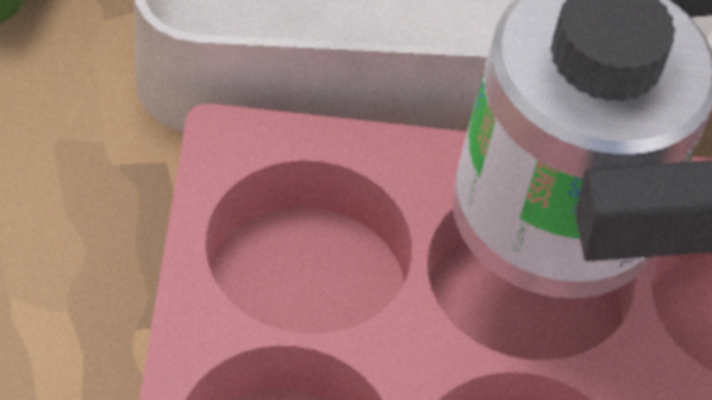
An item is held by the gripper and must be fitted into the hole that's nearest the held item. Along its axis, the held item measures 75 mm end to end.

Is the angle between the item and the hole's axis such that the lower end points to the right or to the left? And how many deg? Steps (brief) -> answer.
Lower end at (554, 213)
50 mm back along its center line: (595, 91)
If it were straight, that would be at (583, 91)
The difference has a component of 11.7 px to the right
At about 4.37 px/mm, that's 11.7 / 4.37 = 2.7 mm
Its rear end leans asin(2.7 / 50) = 3° that way, so its lower end points to the left
So: Left, 3 degrees
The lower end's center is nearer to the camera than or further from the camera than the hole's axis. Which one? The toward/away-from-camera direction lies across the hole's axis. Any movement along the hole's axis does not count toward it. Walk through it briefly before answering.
Lower end at (554, 213), hole at (531, 269)
Gap along the axis ≈ 20.1 mm
Pushed straight in, it lands at (544, 258)
Its miss has a component of 14.3 px further from the camera
Scale that way ≈ 3.24 px/mm
Offset = 14.3 / 3.24 = 4.4 mm
So: Further
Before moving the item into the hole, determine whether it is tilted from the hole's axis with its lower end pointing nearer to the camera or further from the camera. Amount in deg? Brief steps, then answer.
If it were straight, the item would be seen about 36° from end-on
It's seen about 37° from end-on
Its rear end leans 37 - 36 = 1° further from the camera, so its lower end points nearer to the camera
So: Nearer, 1 degree
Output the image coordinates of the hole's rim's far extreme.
(550, 187)
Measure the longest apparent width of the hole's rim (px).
211 px
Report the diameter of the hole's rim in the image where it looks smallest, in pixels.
172 px
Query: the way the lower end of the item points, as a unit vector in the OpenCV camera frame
[-0.07, 0.63, 0.77]
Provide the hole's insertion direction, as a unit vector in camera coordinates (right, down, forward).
[-0.01, 0.63, 0.77]
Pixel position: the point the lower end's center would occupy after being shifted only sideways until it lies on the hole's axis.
(541, 225)
